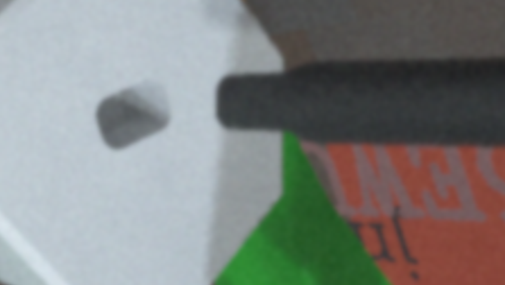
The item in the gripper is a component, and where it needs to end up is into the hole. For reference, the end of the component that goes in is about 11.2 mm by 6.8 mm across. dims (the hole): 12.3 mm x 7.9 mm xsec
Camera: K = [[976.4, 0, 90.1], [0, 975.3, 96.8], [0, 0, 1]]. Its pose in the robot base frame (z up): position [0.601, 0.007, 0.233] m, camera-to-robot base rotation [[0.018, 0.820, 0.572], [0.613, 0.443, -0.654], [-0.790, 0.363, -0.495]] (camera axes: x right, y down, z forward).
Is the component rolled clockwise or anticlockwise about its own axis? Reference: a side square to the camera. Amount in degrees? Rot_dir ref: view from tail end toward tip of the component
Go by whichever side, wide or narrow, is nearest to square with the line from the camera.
2° clockwise

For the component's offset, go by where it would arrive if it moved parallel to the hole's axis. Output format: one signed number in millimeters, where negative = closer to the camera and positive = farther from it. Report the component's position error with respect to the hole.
1

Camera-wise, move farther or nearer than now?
Nearer

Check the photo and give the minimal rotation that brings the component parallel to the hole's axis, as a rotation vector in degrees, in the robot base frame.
[0, 0, 0]

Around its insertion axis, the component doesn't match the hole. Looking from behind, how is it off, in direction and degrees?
Clockwise by 23°

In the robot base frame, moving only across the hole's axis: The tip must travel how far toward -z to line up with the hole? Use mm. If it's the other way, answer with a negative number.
-2

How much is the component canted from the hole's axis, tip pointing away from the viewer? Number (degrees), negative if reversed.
0

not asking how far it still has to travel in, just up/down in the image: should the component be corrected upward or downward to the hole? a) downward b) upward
a

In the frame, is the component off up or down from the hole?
up

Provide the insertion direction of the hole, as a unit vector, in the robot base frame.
[0.50, -0.87, -0.05]

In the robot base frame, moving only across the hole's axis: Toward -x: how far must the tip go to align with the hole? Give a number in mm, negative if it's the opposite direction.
-1

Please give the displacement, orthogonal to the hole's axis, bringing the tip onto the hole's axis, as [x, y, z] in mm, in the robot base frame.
[1.0, 0.5, 1.6]
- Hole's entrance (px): (134, 114)
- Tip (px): (250, 102)
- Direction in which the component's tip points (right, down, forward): [-0.48, 0.01, 0.88]
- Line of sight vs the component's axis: 38°
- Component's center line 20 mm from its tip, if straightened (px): (372, 102)
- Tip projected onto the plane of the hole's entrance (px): (140, 102)
